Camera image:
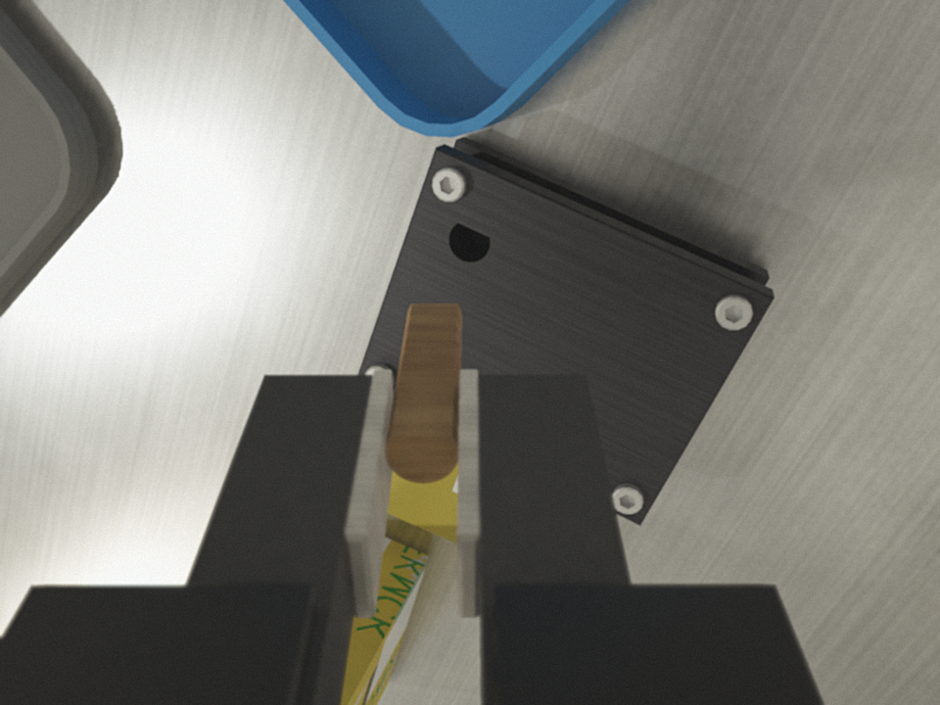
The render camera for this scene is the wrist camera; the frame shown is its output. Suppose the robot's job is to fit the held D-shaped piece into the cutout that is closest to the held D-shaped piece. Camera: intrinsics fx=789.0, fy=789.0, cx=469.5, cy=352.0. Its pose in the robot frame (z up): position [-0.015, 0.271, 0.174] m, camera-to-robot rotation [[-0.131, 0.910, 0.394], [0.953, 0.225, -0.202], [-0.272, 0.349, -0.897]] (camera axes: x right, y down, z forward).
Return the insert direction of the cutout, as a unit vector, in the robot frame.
[0.00, 0.00, -1.00]
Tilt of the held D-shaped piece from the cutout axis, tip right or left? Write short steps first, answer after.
Tip at (434, 317)
30 mm back along its center line: (425, 419)
If it were straight, that would be at (359, 392)
The difference has a component of 61.7 px right
At about 7.6 px/mm, that's 61.7 / 7.6 = 8.1 mm
Its rear end leans asin(8.1 / 30) = 16° that way, so its tip points left
Final answer: left
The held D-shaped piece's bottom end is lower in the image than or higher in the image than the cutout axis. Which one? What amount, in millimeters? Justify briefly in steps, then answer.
Tip at (434, 317), cutout at (469, 241)
Gap along the axis ≈ 41.1 mm
Pushed straight in, it lands at (497, 255)
Its miss has a component of 12.3 px down in the image
Scale that way ≈ 4.77 px/mm
Offset = 12.3 / 4.77 = 2.6 mm
Final answer: lower, 2.6 mm
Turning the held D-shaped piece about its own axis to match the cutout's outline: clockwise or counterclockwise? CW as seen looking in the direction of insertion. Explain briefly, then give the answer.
Across its tip, its midline runs from (407, 317) to (461, 317)
Matched to the cutout, that would run from (408, 309) to (460, 326)
So it's rolled about 20° counterclockwise
Final answer: clockwise
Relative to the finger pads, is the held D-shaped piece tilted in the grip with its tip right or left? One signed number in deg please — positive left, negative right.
0
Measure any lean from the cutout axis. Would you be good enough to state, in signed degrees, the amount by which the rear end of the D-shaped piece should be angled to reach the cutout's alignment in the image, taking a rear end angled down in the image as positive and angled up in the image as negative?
-6°
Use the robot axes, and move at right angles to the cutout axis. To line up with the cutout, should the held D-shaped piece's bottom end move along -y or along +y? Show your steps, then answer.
Move right ≈ -6.0 mm, along [-0.14, 0.99, 0.00]
Move down in the image ≈ -2.6 mm, along [0.99, 0.14, 0.00]
y: -6.0 × 0.99 + -2.6 × 0.14 = -6.3 mm
Final answer: -y
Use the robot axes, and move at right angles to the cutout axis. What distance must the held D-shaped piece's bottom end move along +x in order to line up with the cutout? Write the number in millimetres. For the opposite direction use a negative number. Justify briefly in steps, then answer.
Move right ≈ -6.0 mm, along [-0.14, 0.99, 0.00]
Move down in the image ≈ -2.6 mm, along [0.99, 0.14, 0.00]
x: -6.0 × -0.14 + -2.6 × 0.99 = -1.7 mm
Final answer: -1.7
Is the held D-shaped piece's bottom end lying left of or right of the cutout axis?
right
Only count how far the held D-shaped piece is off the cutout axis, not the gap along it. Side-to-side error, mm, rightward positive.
6.0 mm
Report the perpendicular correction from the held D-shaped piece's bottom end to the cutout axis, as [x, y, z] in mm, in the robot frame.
[-1.7, -6.3, 0.0]
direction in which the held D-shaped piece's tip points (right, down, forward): [0.00, -0.46, 0.89]
